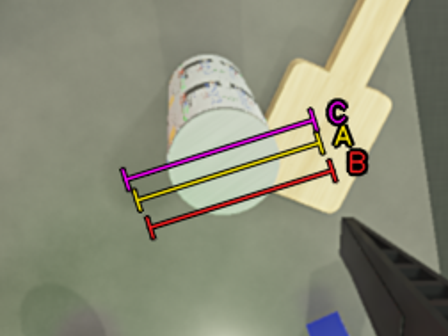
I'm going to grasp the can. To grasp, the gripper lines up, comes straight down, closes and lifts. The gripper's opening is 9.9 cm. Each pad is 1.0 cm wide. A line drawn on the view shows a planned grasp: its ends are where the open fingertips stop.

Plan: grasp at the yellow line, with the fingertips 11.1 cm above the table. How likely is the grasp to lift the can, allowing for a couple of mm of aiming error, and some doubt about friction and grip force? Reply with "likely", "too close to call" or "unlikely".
likely
